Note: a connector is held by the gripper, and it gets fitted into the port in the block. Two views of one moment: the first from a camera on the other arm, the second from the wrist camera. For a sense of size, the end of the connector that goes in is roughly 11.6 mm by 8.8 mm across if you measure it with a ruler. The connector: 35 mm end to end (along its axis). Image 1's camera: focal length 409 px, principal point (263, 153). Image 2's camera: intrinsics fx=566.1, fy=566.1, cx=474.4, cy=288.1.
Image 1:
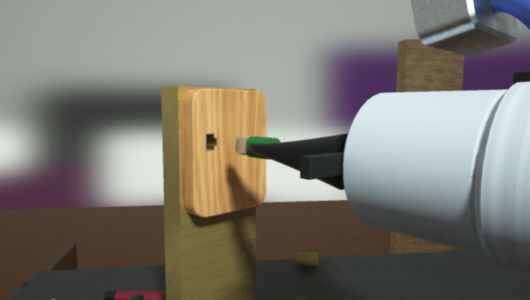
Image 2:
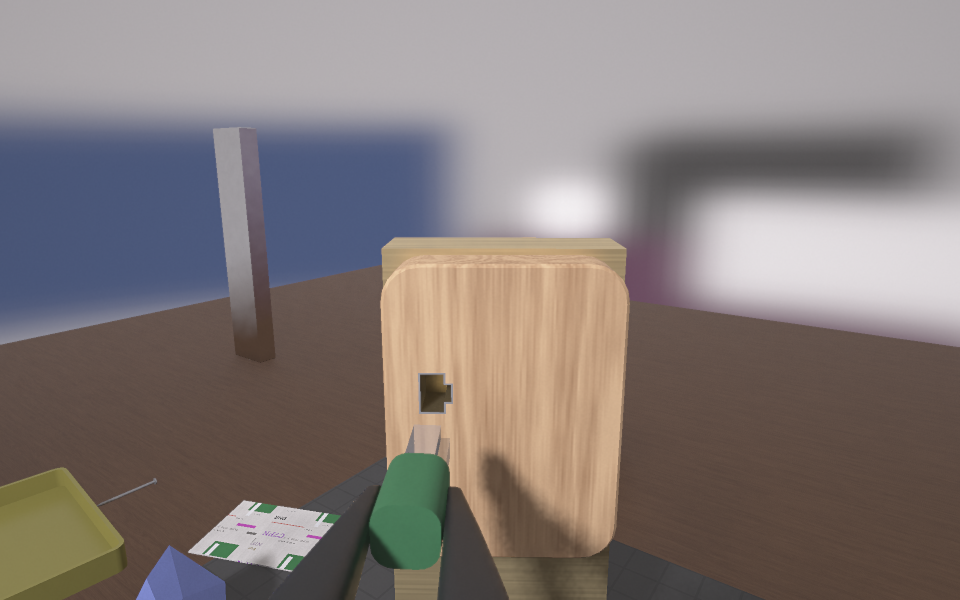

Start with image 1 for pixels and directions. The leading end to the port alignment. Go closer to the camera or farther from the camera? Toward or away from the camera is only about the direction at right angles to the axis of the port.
Closer

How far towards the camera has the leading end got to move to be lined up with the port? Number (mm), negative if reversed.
2.0

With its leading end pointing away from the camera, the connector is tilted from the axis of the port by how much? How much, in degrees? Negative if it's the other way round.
1

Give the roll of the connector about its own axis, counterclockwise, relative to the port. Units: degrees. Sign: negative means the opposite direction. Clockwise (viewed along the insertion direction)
-1

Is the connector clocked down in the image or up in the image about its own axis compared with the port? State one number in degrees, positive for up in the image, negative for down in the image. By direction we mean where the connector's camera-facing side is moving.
1
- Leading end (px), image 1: (239, 145)
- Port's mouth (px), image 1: (210, 142)
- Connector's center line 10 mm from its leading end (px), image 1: (248, 146)
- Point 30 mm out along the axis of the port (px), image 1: (235, 145)
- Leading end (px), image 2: (427, 446)
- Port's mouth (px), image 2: (432, 393)
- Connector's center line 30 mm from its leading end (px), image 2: (409, 522)
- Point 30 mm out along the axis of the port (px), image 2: (420, 442)
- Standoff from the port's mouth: 32.2 mm
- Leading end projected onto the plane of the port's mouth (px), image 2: (438, 393)
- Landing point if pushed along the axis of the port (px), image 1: (212, 142)
